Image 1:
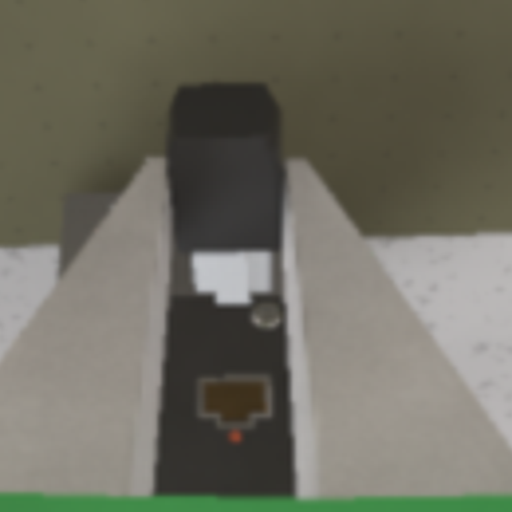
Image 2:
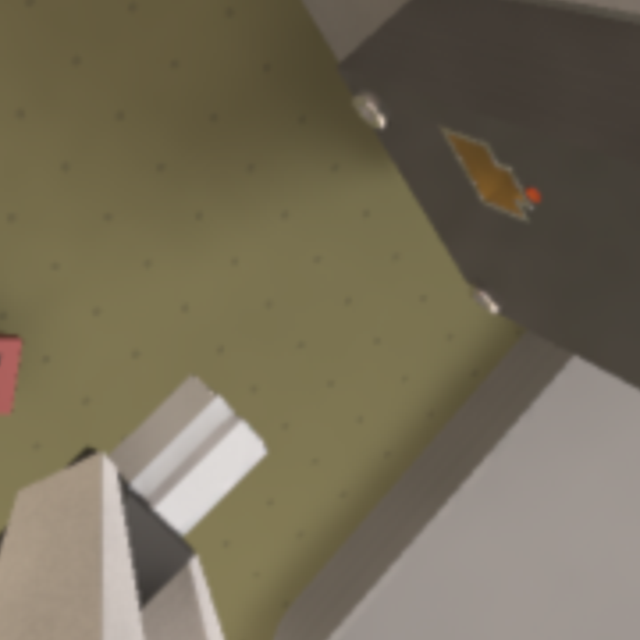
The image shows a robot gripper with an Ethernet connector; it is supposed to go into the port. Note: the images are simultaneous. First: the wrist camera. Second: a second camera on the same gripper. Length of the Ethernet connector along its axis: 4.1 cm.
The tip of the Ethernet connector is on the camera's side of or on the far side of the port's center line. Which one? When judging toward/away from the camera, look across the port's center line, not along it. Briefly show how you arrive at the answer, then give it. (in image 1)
Image 1: leading end at (233, 274), port at (234, 397)
Image 2: leading end at (230, 412), port at (485, 174)
Let g be the gap along the axis, d the offset away from image 1's camera, and s the offset to the right in image 1
s ≈ 0.1 mm
In image 1 it looks 19.5 mm out along the axis: 0.48 g + 0.88 d = 19.5
In image 2 it looks 40.1 mm out along the axis: 0.94 g + 0.26 d - 0.22 s = 40.1
Solving: g = 43.0 mm, d = -1.3 mm
Answer: camera's side

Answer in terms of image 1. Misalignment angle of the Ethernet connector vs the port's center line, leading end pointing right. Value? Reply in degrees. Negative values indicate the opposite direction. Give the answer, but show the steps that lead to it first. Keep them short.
Leading end at (233, 274)
30 mm back along its center line: (225, 160)
If it were straight, that would be at (231, 153)
The difference has a component of 6.2 px left
At about 7.14 px/mm, that's 6.2 / 7.14 = 0.9 mm
Its tail end leans asin(0.9 / 30) = 2° that way, so its leading end points right
Answer: 2

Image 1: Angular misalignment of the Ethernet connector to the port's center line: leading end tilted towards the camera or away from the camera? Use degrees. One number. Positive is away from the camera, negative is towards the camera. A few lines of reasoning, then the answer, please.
If it were straight, the Ethernet connector would be seen about 35° from end-on
It's seen about 32° from end-on
Its tail end leans 35 - 32 = 3° towards the camera, so its leading end points away from the camera
Answer: 3

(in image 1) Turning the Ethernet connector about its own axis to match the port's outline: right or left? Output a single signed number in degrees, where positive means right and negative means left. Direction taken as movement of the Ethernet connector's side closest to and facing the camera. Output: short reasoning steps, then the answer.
Across its leading end, its midline runs from (197, 275) to (269, 274)
Matched to the port, that would run from (197, 276) to (269, 273)
So it's rolled about 1° left
Answer: 1

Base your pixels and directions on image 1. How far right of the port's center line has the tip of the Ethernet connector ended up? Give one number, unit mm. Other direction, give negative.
0.1
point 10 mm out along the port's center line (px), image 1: (234, 371)
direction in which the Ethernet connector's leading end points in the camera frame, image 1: [0.04, 0.60, 0.80]
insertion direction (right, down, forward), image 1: [0.01, 0.63, 0.77]
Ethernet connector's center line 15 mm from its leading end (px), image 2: (143, 498)
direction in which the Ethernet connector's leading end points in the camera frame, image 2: [0.71, -0.71, 0.00]
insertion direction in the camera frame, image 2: [0.74, -0.67, -0.02]
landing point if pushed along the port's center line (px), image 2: (491, 176)
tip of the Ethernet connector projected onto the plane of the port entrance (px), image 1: (235, 402)

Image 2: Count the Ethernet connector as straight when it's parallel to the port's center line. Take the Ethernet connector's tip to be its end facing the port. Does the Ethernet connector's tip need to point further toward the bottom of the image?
Yes
